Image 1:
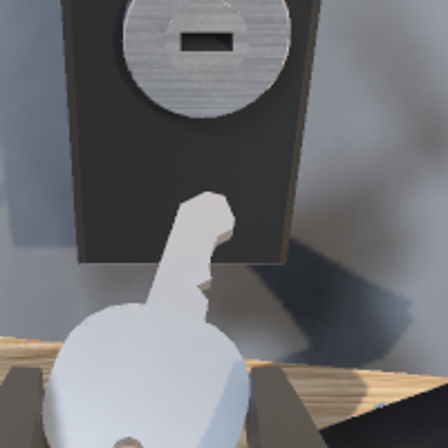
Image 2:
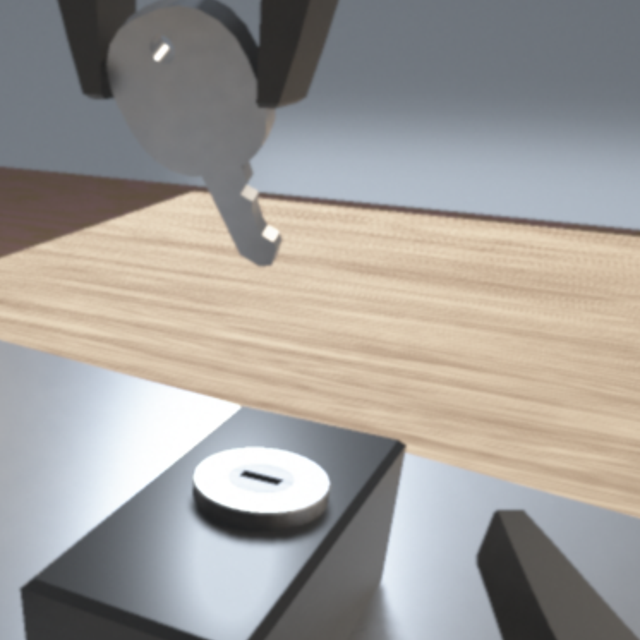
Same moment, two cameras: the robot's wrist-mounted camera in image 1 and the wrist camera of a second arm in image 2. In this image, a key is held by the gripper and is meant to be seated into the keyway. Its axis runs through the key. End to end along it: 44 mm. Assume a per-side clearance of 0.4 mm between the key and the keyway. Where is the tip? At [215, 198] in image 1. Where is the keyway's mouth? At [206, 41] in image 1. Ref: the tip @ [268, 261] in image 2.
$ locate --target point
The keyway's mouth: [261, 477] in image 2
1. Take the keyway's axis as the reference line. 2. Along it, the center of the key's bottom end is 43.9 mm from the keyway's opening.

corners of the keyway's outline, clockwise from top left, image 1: [180, 32], [233, 32], [232, 51], [180, 51]
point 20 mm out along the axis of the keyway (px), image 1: [212, 97]
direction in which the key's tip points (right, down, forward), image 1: [0.30, -0.91, 0.29]
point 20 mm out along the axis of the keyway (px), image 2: [268, 386]
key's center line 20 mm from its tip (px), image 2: [221, 158]
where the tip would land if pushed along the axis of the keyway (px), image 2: [252, 482]
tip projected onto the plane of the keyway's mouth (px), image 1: [201, 57]
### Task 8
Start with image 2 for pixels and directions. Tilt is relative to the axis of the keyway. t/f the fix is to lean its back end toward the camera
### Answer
false
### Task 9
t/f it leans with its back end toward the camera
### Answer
true
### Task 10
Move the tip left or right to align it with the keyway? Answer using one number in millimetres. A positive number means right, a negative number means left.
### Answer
+2
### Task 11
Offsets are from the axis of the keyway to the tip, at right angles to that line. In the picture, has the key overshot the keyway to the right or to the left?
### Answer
It has overshot to the left.
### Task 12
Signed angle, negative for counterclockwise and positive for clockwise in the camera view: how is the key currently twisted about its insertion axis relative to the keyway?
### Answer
4°
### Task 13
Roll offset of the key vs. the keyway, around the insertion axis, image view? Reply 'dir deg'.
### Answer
cw 4
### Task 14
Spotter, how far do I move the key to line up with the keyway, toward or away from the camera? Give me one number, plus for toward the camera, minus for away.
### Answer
-2 mm
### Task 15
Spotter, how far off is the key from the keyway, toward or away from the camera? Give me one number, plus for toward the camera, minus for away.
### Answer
+2 mm
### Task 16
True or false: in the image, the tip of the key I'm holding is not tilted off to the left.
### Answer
True
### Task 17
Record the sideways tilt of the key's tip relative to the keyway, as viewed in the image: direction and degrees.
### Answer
Right, 26°
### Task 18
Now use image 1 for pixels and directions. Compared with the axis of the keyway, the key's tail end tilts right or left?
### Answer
left
